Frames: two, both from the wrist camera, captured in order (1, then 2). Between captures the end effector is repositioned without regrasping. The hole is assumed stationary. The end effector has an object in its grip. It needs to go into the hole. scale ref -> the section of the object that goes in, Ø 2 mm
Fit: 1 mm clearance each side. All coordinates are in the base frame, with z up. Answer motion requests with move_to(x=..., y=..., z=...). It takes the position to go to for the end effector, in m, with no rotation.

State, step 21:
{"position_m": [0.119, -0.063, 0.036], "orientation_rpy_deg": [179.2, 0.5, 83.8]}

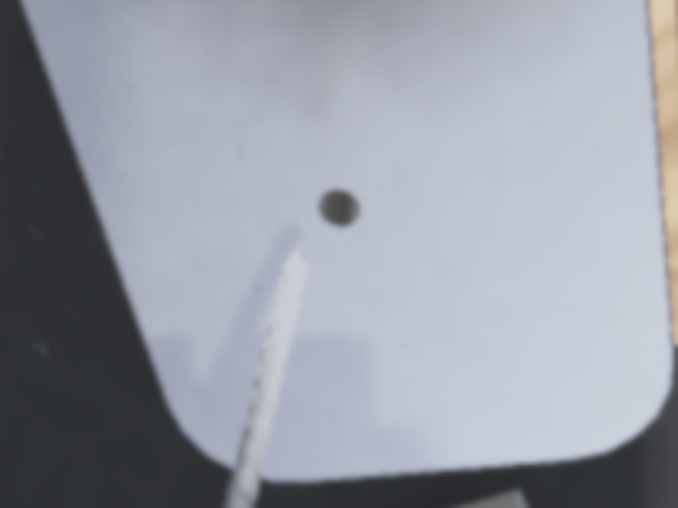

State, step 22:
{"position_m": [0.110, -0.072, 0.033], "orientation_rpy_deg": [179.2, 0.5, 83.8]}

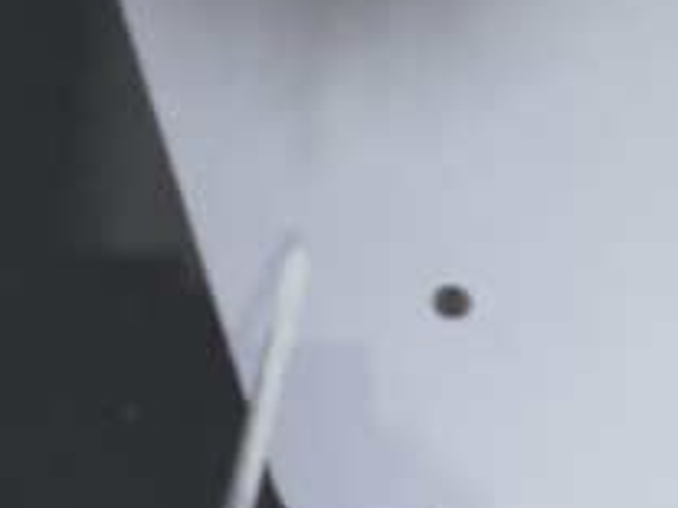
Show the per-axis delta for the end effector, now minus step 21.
[-0.009, -0.009, -0.003]

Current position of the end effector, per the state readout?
[0.110, -0.072, 0.033]
